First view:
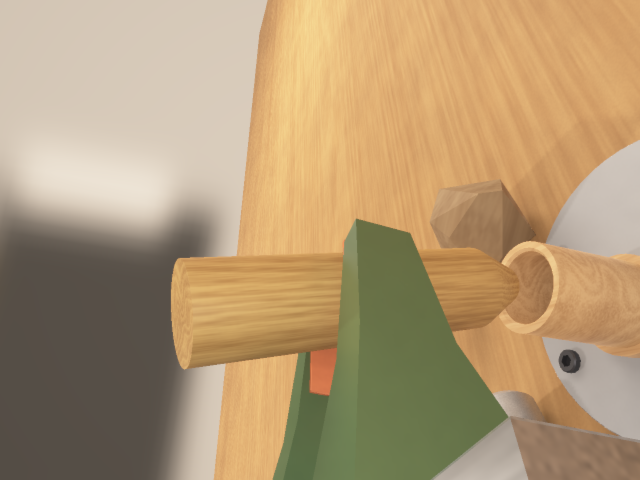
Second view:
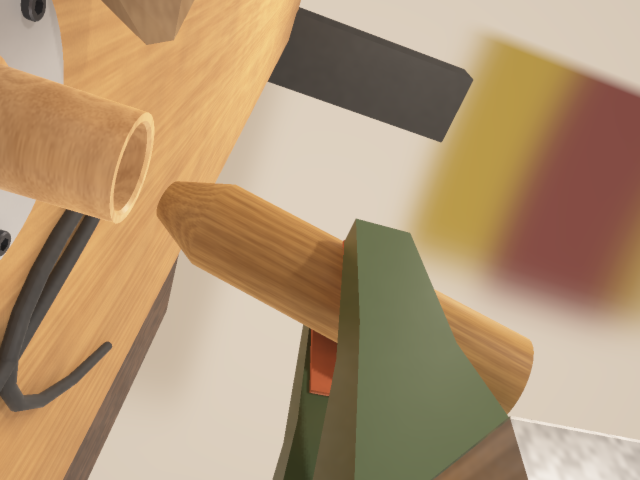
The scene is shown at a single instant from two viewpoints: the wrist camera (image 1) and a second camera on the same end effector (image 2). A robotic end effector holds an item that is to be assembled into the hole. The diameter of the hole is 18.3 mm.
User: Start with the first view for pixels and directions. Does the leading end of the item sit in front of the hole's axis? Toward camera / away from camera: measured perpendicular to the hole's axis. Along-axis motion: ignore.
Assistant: yes

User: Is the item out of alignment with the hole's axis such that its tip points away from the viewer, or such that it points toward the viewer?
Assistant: away

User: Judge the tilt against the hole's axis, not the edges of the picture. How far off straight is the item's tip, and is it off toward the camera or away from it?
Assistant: 12°, away from the camera
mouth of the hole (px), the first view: [523, 286]
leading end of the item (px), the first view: [504, 284]
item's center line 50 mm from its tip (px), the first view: [313, 301]
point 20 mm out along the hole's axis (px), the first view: [452, 274]
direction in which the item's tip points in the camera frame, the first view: [0.89, -0.02, 0.46]
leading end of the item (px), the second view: [169, 199]
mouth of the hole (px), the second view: [133, 168]
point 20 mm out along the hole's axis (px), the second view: [230, 199]
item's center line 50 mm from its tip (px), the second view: [391, 318]
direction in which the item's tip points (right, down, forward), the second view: [-0.88, -0.47, 0.07]
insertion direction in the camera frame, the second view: [-0.95, -0.29, -0.14]
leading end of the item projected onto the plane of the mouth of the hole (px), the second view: [127, 187]
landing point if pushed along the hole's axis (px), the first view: [534, 290]

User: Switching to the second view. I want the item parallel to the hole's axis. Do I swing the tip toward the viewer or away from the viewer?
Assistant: toward

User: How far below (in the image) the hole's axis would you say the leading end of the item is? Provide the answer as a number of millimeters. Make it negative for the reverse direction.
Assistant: +3.9

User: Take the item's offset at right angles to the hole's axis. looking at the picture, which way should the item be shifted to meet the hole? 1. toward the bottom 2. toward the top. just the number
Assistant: 2

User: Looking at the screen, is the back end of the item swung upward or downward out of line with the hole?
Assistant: downward
